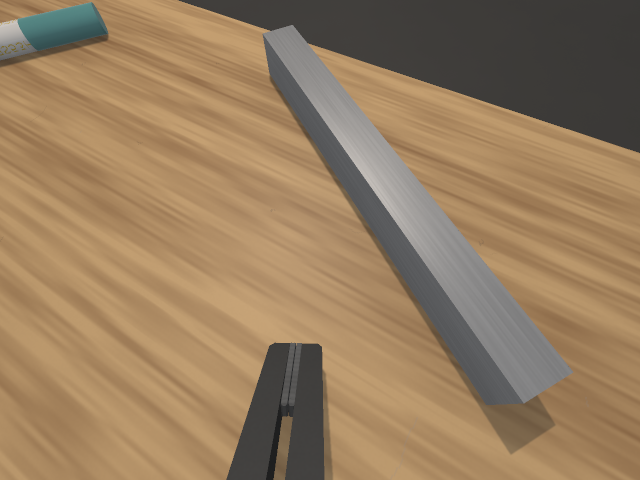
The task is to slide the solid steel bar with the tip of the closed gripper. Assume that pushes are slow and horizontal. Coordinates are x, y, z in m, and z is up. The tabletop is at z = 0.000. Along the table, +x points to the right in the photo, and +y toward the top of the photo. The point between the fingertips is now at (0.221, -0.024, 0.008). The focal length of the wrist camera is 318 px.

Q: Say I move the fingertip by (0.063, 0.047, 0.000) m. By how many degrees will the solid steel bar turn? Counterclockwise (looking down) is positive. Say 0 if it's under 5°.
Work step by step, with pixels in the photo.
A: The push goes from (296, 348) to (467, 217).
In the photo, it goes mostly right.
The center of mass is at (365, 167). Projected to the push's height, it's at (364, 171).
The push's line passes below the center of mass.
Pushing right, below the center of mass, turns it counterclockwise.
Answer: 22
